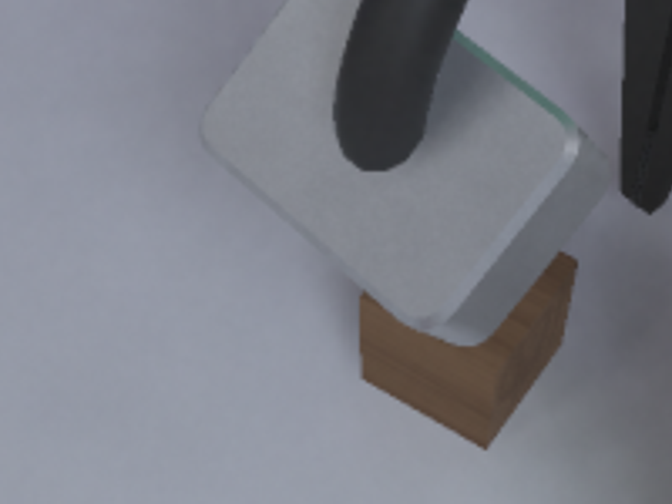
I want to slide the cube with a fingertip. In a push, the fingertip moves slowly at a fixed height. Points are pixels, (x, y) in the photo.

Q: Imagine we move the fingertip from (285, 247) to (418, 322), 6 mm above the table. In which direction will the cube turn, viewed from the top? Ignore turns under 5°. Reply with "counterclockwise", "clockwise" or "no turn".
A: no turn
